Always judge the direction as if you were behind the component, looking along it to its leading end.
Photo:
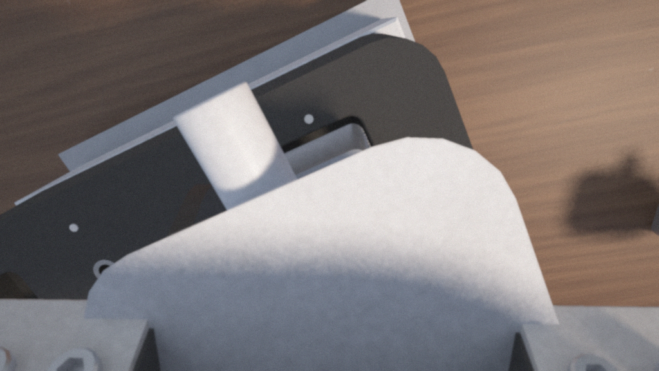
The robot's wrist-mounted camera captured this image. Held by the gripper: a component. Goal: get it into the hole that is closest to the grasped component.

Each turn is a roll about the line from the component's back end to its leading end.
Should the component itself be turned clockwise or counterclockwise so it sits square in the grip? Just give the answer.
Clockwise
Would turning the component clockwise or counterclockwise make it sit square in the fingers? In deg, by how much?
25 deg clockwise
